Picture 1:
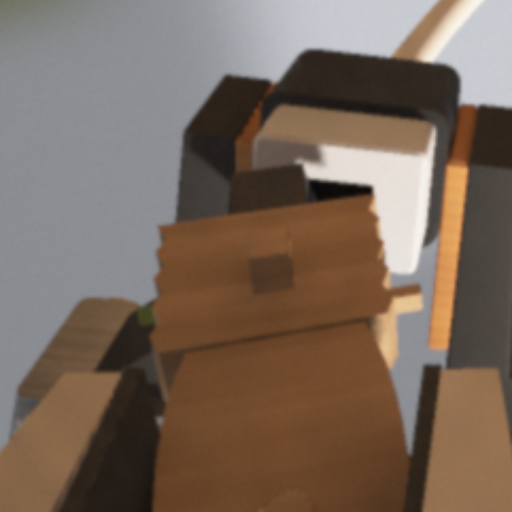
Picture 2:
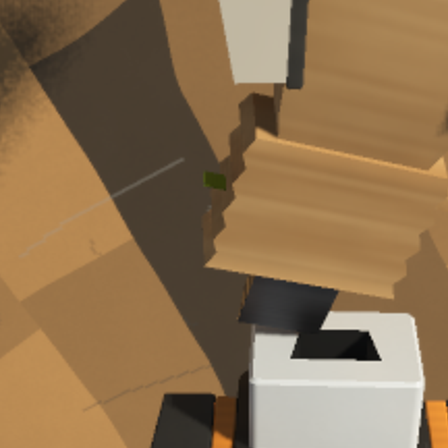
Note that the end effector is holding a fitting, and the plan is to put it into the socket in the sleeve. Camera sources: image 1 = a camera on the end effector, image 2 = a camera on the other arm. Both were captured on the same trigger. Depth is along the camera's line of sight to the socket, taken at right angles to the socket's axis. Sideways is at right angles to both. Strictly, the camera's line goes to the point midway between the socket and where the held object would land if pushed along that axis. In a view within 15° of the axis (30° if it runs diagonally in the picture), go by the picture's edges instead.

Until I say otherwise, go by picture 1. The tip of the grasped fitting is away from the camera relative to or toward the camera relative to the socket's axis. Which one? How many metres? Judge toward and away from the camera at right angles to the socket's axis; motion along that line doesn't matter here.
toward, 0.0001 m

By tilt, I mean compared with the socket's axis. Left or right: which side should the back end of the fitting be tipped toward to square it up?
Left

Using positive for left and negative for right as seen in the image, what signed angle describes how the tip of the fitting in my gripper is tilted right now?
20°

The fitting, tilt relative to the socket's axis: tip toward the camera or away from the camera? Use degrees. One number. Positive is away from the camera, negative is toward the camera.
-6

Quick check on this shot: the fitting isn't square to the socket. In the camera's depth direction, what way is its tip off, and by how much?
Toward the camera, 6°

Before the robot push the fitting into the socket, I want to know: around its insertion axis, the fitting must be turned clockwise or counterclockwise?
Clockwise

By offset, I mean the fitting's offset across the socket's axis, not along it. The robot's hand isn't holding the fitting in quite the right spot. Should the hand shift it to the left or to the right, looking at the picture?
It should shift it to the right.

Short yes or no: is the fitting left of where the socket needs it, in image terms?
Yes
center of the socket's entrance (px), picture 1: (335, 206)
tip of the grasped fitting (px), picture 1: (270, 187)
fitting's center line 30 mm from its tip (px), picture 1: (285, 443)
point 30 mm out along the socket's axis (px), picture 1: (255, 387)
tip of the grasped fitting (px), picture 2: (275, 310)
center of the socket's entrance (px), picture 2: (335, 344)
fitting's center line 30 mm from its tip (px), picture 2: (384, 56)
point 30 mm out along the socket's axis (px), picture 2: (351, 43)
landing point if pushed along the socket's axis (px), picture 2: (275, 330)
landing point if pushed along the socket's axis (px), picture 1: (276, 177)

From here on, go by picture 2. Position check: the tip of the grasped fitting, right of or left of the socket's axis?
left

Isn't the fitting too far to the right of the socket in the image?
No
